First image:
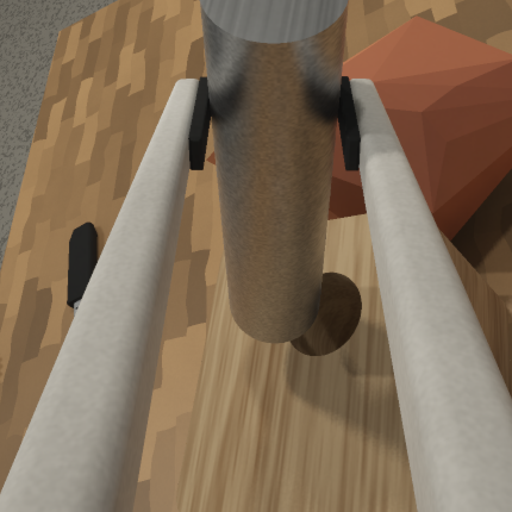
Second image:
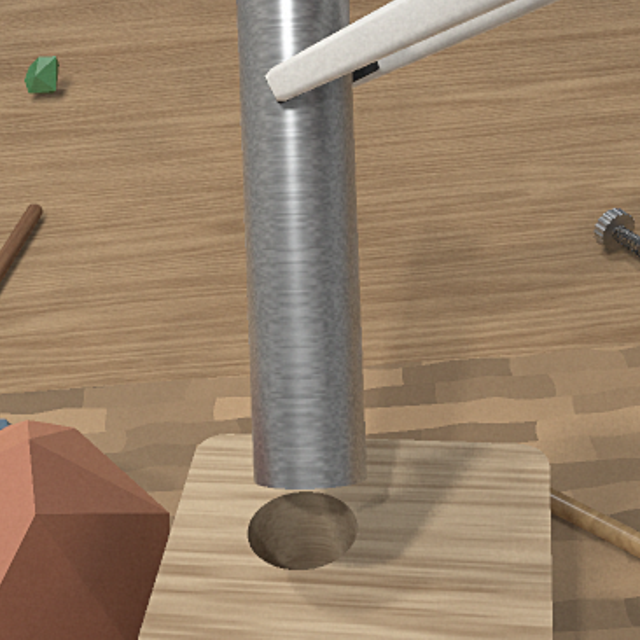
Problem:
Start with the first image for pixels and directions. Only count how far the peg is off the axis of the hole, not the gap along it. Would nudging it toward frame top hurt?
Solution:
No
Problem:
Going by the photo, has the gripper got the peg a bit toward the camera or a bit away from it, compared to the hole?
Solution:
A bit away from the camera, 0.9 mm.
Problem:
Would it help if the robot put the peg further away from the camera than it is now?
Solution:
No
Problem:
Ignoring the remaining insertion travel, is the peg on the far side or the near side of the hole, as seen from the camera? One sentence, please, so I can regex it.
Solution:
It is on the far side.
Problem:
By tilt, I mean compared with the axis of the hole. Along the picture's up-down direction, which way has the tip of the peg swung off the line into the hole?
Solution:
Downward
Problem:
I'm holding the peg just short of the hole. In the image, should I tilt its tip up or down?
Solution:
Up
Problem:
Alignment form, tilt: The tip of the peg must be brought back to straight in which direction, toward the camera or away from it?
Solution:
The tip must be brought back 25° toward the camera.
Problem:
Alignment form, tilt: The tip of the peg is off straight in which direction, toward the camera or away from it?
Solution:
The tip is off straight by 25° away from the camera.
